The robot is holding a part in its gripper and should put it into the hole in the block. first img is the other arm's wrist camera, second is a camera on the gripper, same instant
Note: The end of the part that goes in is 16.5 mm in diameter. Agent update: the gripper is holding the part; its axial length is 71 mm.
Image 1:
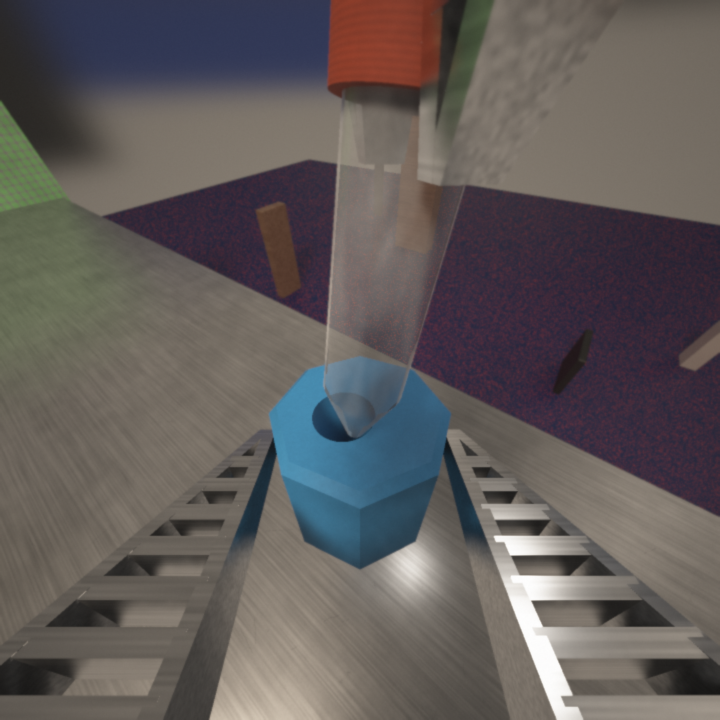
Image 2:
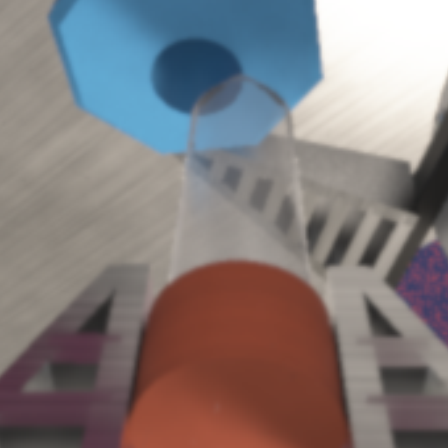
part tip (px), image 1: (354, 430)
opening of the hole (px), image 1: (343, 415)
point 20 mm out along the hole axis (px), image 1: (340, 357)
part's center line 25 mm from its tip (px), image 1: (370, 344)
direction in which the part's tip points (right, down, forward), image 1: [-0.13, 0.79, 0.60]
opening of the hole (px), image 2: (196, 78)
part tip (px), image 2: (242, 84)
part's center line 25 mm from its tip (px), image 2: (241, 160)
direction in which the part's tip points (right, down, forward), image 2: [0.01, -0.45, 0.89]
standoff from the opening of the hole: 4 mm
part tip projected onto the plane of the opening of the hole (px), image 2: (242, 73)
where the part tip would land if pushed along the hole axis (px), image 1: (355, 439)
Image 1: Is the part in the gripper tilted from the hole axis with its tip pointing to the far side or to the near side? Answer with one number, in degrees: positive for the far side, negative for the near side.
-2
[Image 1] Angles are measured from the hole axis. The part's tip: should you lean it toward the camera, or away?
away
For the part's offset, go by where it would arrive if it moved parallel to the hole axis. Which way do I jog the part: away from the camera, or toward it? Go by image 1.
away
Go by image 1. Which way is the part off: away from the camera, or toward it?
toward
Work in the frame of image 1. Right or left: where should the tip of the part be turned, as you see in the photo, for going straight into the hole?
right
